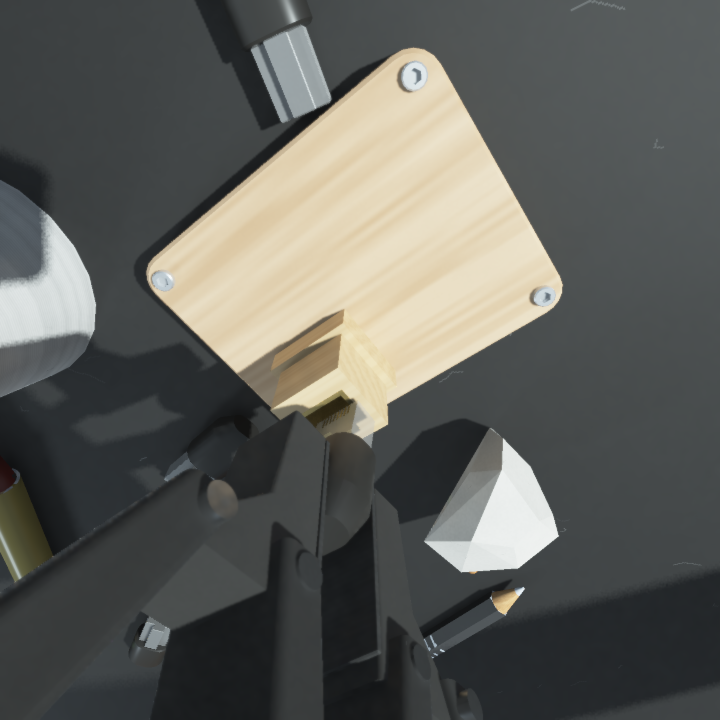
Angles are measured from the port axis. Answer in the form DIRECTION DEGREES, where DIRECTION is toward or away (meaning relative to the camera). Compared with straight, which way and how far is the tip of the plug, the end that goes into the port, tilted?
away 6
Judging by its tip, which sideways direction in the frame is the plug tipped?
Right
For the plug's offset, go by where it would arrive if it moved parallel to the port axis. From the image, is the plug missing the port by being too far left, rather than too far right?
No
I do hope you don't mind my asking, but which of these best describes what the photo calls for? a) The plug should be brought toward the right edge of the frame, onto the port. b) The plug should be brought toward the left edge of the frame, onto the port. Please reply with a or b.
b
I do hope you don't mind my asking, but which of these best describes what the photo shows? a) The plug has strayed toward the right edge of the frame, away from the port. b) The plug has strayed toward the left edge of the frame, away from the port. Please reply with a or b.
a
